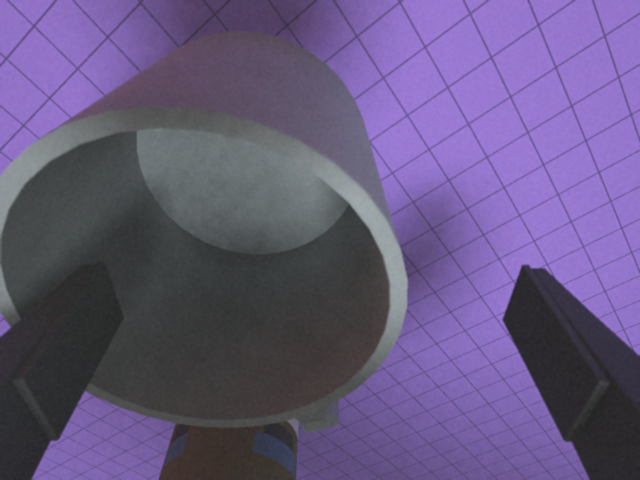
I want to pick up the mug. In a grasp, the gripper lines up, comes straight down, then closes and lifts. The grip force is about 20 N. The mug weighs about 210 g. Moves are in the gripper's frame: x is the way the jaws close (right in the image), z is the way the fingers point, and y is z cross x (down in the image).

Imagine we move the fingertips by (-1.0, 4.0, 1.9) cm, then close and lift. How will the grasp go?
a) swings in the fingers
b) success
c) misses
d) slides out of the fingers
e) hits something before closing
b

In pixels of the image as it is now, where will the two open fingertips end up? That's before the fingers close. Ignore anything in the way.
(140, 344) and (426, 346)
